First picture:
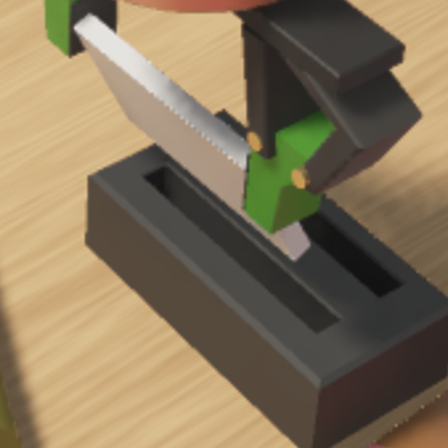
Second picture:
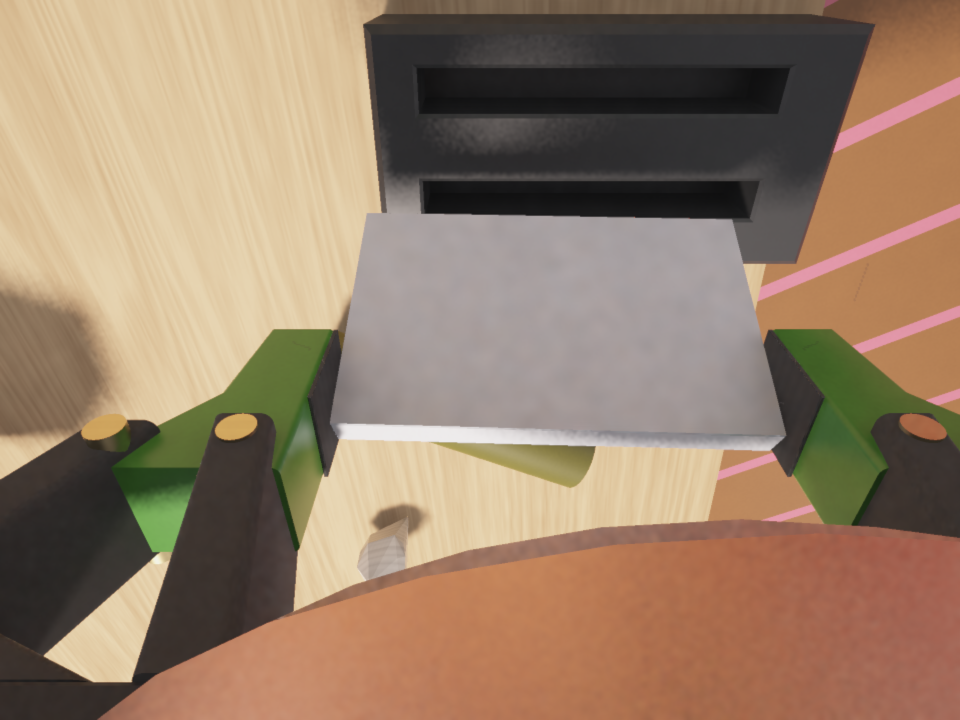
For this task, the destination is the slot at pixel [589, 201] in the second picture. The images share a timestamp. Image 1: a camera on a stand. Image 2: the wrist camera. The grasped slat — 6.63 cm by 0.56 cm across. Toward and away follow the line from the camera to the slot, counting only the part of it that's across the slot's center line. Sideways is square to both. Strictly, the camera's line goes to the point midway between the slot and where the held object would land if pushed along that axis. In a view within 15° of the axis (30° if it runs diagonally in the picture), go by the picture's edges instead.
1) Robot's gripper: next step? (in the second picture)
Tilt the grasped slat's rear end 11° right and 23° to the near side, pivoting on its leading end. Shift the grasped slat 9.4 mm right and 4.1 mm to the far side. Then slide it straight in.
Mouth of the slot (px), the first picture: (238, 243)
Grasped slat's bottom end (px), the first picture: (216, 180)
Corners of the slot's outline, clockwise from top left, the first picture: (142, 174), (166, 162), (340, 318), (316, 331)
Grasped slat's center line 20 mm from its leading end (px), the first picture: (192, 138)
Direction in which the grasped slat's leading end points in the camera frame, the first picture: [0.33, 0.59, 0.74]
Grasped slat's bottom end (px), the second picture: (546, 226)
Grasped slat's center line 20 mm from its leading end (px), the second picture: (549, 314)
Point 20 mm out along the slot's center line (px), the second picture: (607, 239)
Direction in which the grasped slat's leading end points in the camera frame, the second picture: [0.03, -0.86, 0.51]
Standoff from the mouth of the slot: 14.0 mm
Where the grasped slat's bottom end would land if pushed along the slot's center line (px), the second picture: (540, 200)
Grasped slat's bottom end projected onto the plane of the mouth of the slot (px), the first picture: (212, 220)

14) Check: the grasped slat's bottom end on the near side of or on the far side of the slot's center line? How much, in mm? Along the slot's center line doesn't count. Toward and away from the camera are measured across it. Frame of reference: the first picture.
7.5 mm to the far side

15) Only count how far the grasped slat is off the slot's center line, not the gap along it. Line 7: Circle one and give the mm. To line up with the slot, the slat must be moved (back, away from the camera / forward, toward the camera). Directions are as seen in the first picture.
Forward, toward the camera, 7.5 mm
